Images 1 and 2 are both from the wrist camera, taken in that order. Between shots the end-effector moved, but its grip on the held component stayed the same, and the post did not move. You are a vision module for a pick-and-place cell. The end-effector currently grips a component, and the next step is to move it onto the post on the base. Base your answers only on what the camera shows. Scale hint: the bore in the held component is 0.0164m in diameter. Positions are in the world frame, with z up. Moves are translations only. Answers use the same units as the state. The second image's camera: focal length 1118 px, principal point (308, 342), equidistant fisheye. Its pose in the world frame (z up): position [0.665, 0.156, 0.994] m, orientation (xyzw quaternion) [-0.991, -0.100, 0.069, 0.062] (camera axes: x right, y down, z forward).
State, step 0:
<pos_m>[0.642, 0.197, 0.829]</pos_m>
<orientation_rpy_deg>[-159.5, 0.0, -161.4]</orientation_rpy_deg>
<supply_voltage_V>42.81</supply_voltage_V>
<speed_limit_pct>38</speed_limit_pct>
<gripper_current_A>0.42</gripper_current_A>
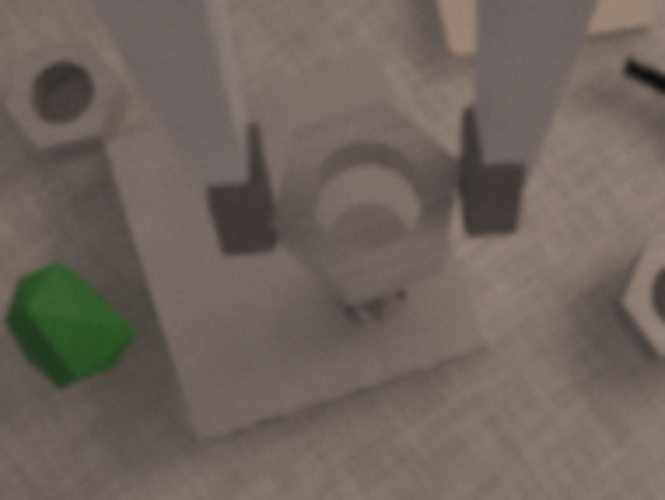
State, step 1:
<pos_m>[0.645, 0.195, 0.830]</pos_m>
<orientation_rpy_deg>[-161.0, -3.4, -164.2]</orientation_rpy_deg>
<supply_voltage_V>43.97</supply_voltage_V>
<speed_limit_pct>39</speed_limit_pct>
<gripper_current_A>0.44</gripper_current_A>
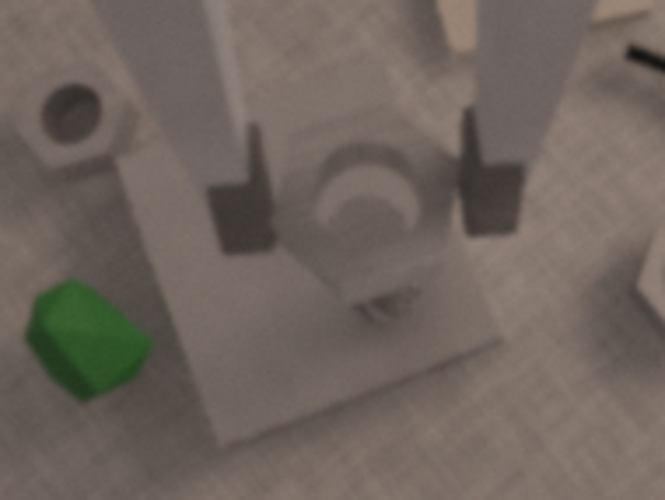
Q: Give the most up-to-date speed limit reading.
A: 39%
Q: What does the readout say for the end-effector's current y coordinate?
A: 0.195
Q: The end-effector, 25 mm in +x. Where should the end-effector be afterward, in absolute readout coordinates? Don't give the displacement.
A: [0.670, 0.195, 0.830]
